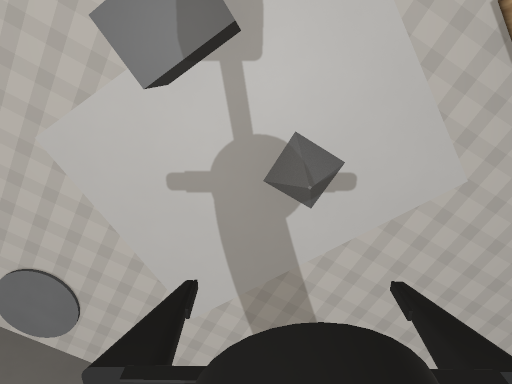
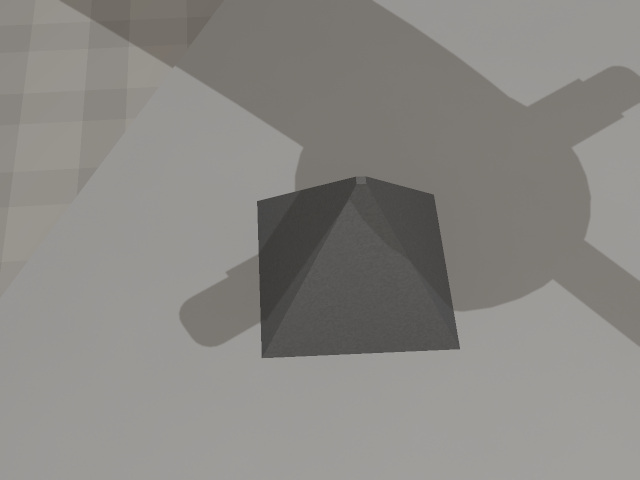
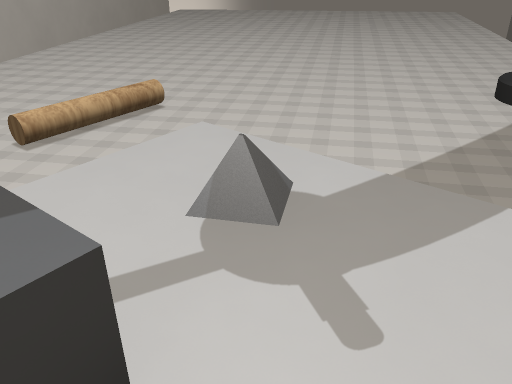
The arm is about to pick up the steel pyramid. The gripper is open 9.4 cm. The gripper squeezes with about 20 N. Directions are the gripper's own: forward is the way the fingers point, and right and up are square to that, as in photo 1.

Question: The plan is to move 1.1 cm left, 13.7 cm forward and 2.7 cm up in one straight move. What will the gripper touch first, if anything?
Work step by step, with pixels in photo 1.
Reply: Path of the gripper's tip: (293, 284) to (267, 156)
Height above the table: 16.6 cm to 2.9 cm
Nothing is in the way.
Answer: Nothing
